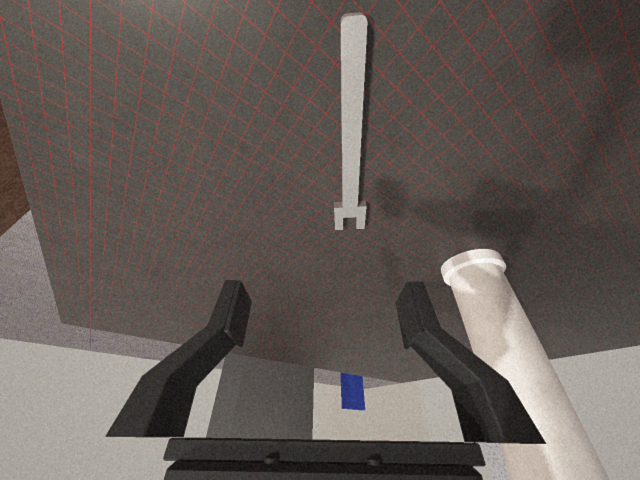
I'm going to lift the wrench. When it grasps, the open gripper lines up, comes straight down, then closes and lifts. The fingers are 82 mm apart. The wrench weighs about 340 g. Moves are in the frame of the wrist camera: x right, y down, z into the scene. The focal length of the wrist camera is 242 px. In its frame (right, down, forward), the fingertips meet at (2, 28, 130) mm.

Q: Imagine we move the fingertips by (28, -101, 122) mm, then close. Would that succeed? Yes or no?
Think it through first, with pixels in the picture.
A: Open fingertips: (309, 169) and (387, 169)
Their height above the table: 8 mm
Way in: clear.
The fingers overlap it by 3 mm from their tips.
Width at the pads: 18 mm
Once gripped, the pads press on it head-on.
Weight: about 340 g
Center of mass: (350, 164), 4 mm horizontally from the middle of where it's gripped
The pads can hold that.
Answer: Yes

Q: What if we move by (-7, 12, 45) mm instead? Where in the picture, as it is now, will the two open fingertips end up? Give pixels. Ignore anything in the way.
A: (256, 294) and (369, 295)

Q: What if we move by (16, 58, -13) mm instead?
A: (271, 416) and (441, 419)

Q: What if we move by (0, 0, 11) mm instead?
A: (253, 287) and (393, 288)

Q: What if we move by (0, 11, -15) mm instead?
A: (237, 321) and (410, 323)

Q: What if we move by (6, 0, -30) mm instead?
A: (239, 306) and (439, 308)

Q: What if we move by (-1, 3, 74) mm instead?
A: (272, 275) and (369, 276)

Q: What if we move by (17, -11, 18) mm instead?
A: (284, 267) and (419, 267)

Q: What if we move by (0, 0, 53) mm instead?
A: (268, 276) and (376, 277)
